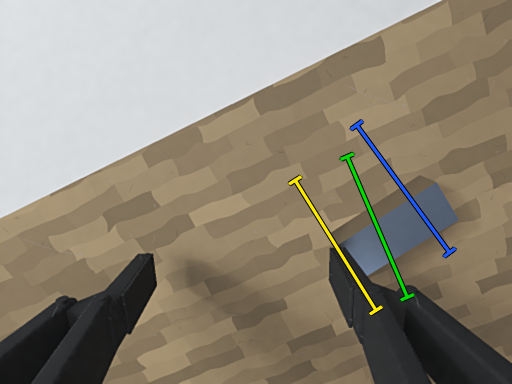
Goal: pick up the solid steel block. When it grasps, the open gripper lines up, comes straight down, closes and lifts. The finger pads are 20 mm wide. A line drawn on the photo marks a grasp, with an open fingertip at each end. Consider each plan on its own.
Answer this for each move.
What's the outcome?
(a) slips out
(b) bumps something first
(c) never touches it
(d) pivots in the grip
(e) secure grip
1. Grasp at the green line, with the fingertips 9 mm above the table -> e
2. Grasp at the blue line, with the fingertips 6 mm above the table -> e
